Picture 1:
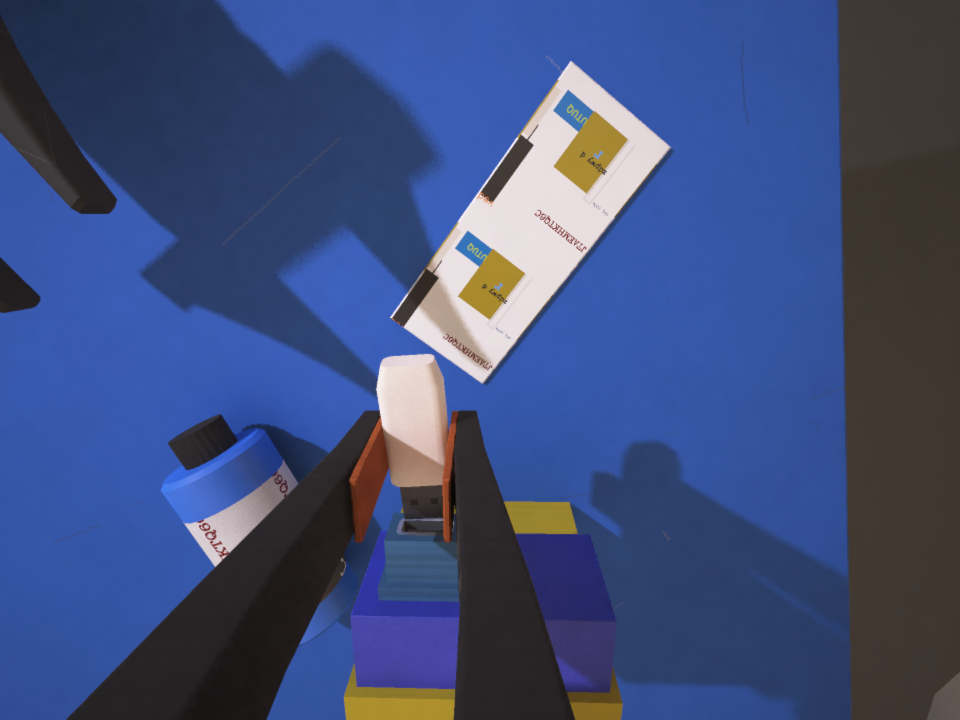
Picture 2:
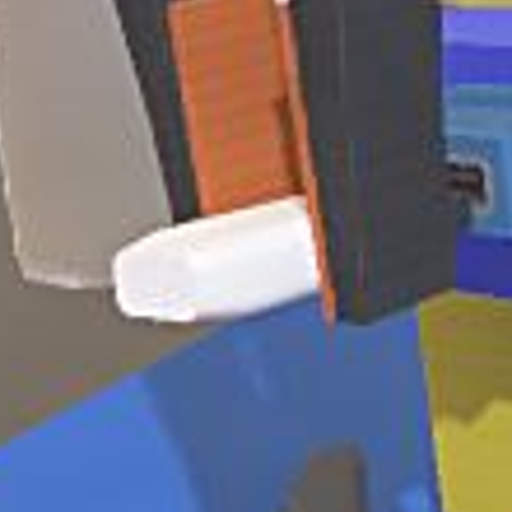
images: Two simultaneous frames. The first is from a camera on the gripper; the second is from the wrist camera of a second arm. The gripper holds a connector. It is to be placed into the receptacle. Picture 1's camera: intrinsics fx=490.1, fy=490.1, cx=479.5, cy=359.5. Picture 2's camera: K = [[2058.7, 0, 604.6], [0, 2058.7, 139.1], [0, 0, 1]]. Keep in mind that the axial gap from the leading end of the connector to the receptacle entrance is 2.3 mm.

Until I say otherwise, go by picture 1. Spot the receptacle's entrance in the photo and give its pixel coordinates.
[425, 526]
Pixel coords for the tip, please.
[427, 513]
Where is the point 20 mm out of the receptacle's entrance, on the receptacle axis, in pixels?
[423, 459]
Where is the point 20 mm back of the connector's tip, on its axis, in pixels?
[419, 450]
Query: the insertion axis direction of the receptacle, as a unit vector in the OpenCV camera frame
[0.00, 0.96, 0.29]
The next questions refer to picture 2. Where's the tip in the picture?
[435, 207]
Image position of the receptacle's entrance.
[447, 182]
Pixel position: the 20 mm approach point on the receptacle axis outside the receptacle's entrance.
[328, 226]
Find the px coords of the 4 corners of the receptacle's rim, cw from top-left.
[408, 159], [482, 166], [487, 206], [414, 198]
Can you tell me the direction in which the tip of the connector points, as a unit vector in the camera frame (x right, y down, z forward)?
[0.59, -0.16, 0.79]
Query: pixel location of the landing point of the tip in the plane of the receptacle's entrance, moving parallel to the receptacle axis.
[448, 202]
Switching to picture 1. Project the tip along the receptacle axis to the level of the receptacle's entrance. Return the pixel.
[427, 521]
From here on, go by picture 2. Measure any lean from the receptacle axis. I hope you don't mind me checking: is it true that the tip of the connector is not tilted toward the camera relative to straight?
Yes
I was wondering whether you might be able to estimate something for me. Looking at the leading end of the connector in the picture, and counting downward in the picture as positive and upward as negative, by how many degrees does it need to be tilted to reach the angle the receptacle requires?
-4°
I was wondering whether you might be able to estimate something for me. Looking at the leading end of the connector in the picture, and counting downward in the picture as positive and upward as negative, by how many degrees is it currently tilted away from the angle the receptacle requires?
+4°
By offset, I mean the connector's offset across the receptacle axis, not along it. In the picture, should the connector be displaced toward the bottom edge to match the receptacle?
No
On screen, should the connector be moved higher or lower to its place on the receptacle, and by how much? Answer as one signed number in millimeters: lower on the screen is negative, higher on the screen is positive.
+2 mm
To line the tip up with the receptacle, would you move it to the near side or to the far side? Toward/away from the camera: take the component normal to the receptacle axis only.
Near side
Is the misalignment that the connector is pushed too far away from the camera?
Yes
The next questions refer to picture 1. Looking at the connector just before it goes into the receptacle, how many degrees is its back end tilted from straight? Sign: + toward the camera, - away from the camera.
+4°
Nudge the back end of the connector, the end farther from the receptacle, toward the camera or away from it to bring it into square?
Away from it
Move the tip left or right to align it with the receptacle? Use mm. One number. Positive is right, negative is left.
-1
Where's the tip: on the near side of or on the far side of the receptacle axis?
Far side
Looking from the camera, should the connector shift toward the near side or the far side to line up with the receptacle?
Near side
